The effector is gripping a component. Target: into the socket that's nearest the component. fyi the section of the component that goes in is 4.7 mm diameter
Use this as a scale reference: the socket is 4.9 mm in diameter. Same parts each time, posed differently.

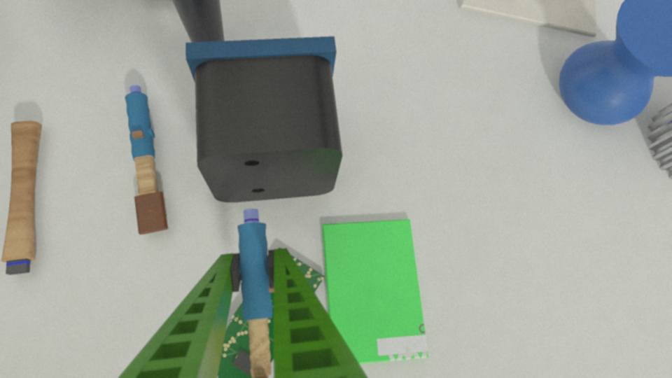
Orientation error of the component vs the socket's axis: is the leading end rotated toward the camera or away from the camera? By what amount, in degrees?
Toward, 2°
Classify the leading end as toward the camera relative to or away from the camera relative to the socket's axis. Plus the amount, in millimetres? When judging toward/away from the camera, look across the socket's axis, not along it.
0 mm
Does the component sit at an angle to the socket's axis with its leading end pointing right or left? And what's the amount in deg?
0°
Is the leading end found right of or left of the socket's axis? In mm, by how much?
Left, 1 mm

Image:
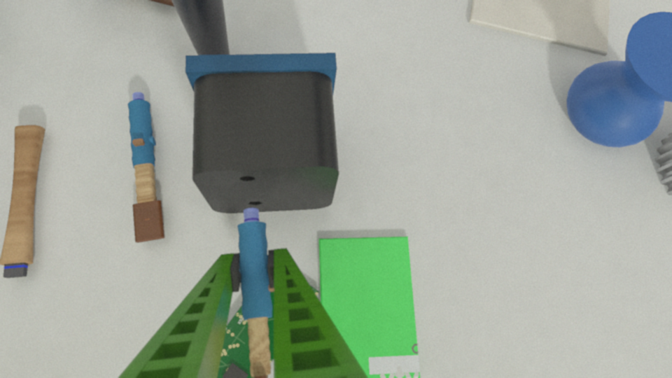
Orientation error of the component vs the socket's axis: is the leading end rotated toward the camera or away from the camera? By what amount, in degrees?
Away, 1°
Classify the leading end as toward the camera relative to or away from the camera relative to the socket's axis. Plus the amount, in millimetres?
Toward, 1 mm
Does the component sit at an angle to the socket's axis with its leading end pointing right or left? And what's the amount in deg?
Left, 2°
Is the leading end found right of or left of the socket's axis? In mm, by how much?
Right, 1 mm

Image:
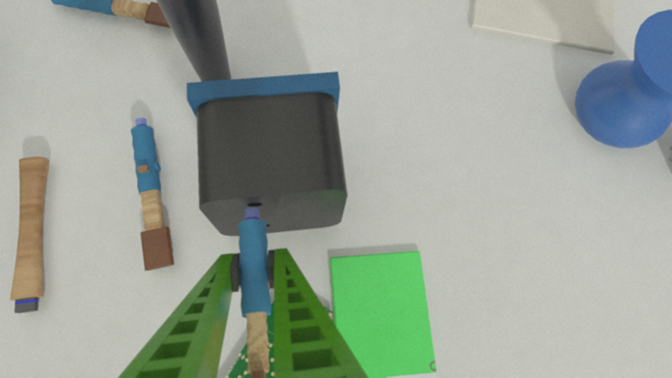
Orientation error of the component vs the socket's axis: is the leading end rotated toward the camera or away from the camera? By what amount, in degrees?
Away, 8°
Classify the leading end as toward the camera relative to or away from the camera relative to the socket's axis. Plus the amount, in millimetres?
Away, 1 mm
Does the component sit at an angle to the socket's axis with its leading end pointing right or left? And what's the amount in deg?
Right, 1°
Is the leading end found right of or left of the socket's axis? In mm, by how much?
Left, 1 mm

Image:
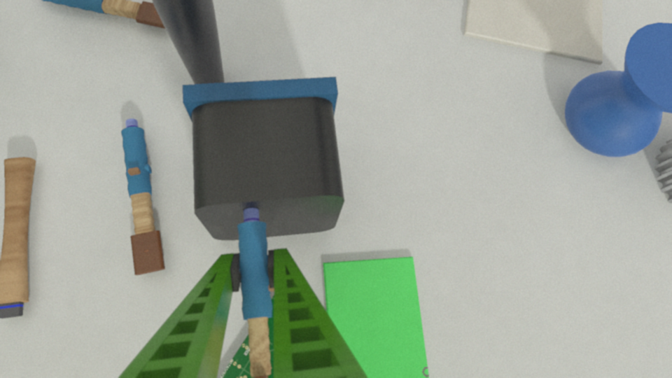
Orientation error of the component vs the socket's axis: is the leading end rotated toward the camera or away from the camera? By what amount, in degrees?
0°
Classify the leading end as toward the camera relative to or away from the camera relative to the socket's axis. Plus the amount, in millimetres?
0 mm
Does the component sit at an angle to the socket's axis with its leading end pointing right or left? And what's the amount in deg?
0°
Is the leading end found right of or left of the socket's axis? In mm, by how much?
0 mm

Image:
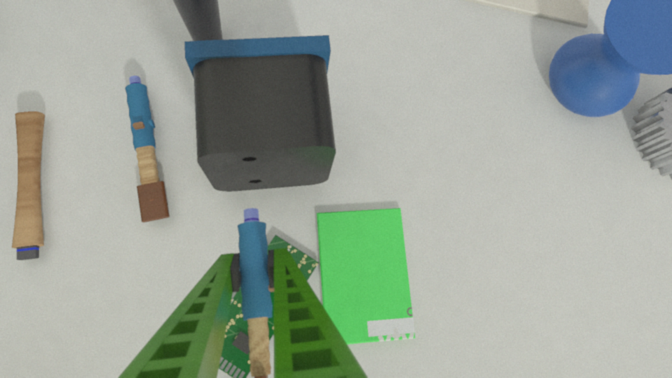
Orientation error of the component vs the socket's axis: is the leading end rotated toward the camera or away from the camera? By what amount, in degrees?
Away, 4°
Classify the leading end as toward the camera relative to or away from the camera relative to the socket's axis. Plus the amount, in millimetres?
Toward, 8 mm
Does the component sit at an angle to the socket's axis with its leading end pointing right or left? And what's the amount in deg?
0°
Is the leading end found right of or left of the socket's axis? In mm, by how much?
Left, 1 mm

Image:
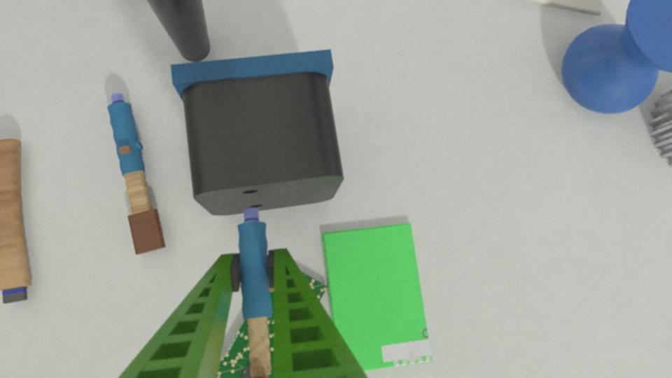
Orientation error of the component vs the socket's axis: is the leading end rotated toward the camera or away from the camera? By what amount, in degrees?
Away, 7°
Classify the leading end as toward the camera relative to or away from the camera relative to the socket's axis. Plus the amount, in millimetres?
Away, 2 mm
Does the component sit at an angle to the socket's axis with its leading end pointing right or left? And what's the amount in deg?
Right, 3°
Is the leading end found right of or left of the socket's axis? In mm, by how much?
0 mm

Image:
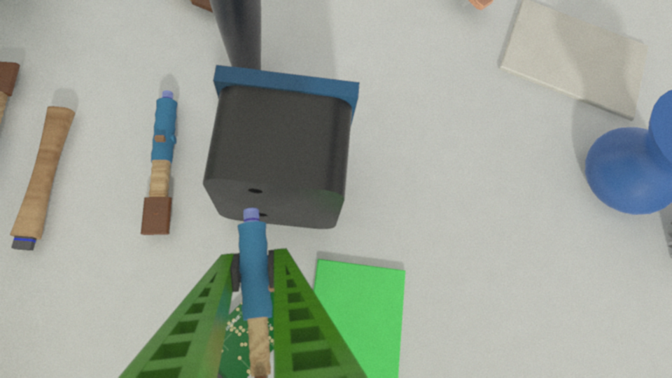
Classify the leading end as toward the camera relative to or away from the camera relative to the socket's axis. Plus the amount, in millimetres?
Toward, 5 mm
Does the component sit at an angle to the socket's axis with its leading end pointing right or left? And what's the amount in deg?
Left, 12°
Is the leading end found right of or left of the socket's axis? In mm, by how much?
0 mm

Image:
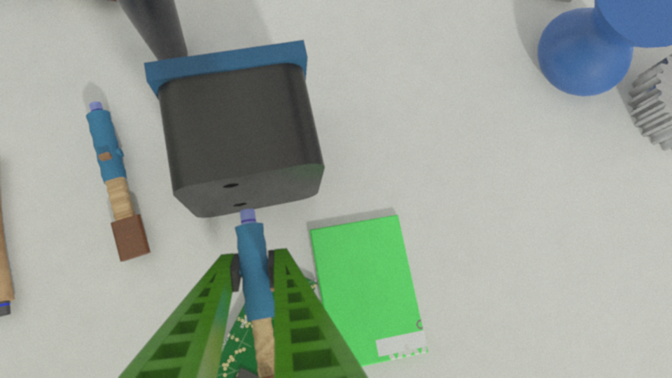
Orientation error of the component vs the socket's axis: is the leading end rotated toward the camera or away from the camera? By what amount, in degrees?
Away, 1°
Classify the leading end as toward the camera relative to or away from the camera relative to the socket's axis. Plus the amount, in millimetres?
Away, 3 mm
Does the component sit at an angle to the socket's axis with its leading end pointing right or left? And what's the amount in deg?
Right, 3°
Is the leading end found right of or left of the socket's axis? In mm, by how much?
Right, 4 mm
